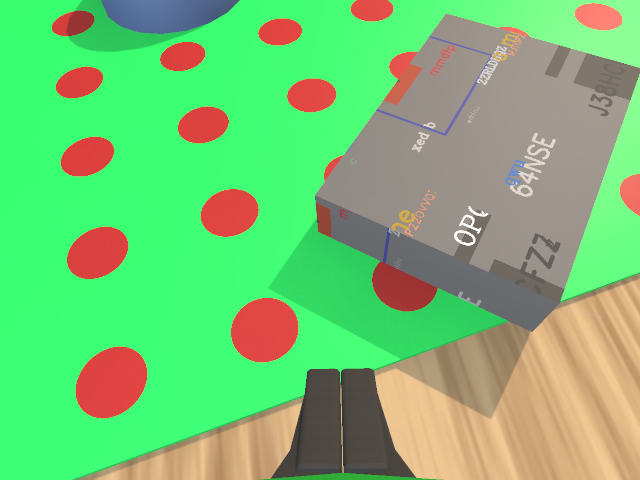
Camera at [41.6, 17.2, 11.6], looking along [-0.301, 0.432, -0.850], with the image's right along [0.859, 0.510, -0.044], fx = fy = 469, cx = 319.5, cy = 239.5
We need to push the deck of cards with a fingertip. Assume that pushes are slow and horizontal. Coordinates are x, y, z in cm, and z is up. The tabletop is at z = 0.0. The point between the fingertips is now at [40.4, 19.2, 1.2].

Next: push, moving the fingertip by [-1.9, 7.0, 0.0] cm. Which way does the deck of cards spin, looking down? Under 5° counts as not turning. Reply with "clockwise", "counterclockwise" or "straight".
clockwise

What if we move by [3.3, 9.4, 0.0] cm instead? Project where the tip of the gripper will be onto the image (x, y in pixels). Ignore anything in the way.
[611, 164]

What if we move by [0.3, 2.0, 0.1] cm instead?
[394, 330]
